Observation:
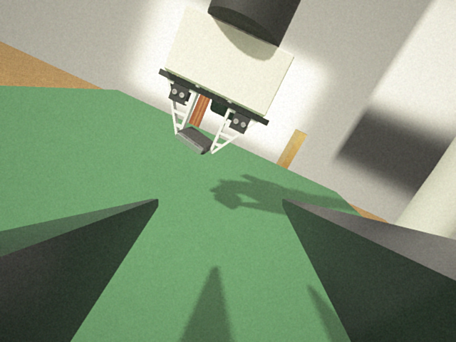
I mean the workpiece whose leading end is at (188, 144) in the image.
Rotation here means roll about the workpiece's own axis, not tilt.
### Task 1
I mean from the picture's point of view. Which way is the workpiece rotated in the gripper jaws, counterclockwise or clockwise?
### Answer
clockwise
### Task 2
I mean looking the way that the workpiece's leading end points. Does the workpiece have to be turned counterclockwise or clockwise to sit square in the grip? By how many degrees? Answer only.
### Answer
9° clockwise
